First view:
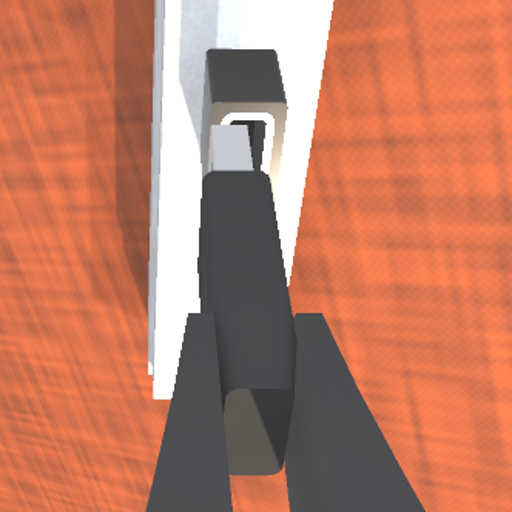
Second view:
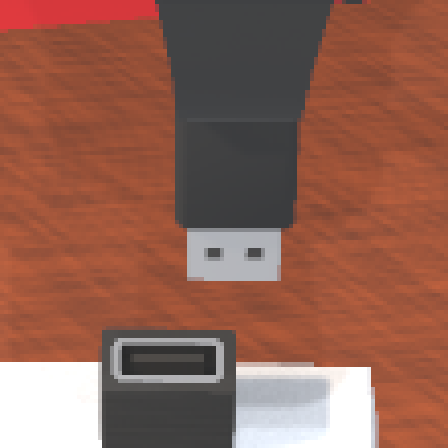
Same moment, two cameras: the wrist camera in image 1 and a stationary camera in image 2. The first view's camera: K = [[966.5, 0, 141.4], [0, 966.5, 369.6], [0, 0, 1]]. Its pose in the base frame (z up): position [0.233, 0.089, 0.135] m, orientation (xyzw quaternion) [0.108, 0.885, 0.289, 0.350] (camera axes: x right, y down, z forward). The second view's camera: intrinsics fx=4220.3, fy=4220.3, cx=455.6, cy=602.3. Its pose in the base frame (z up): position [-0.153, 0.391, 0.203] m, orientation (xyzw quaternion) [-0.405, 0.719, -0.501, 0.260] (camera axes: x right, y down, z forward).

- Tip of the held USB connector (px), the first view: [226, 165]
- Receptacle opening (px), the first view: [244, 159]
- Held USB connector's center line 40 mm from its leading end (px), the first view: [251, 396]
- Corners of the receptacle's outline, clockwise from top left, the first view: [229, 119], [266, 120], [258, 196], [223, 195]
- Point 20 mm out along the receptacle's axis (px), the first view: [255, 245]
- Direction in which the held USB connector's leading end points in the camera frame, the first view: [0.00, -0.71, 0.70]
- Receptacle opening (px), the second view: [168, 360]
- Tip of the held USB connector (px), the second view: [233, 267]
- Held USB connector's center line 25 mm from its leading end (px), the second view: [236, 142]
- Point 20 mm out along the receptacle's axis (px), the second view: [169, 264]
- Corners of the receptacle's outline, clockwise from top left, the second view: [121, 344], [216, 345], [216, 375], [120, 374]
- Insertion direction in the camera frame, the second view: [-0.06, 0.57, 0.82]
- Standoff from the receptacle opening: 14.5 mm
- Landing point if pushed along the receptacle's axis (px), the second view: [231, 336]
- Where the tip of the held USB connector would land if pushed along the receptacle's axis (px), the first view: [219, 106]

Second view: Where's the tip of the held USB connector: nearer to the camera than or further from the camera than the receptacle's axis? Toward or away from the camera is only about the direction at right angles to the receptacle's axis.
Further

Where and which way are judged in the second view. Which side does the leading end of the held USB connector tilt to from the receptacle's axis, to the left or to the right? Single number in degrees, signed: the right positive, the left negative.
0

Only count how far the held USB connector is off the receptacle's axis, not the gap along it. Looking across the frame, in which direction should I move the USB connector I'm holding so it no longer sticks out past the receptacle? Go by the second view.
To the left.
